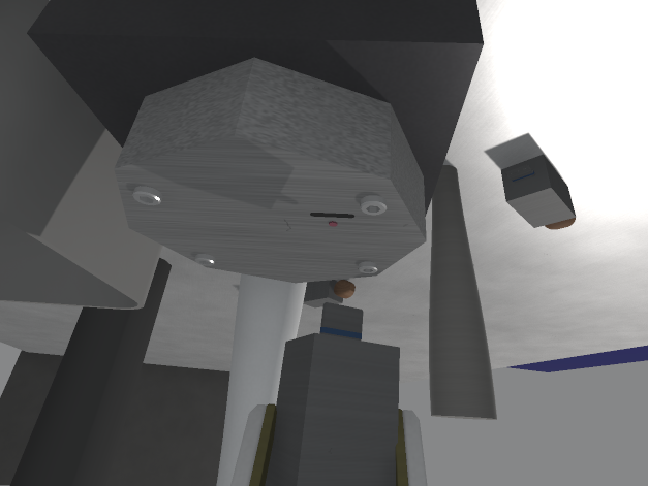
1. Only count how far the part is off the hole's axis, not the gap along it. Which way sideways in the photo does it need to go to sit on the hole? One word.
left

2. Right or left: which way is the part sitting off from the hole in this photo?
right

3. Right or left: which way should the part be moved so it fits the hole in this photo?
left

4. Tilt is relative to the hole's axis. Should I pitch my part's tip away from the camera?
Yes.

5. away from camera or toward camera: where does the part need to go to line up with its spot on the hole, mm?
toward camera, 9 mm
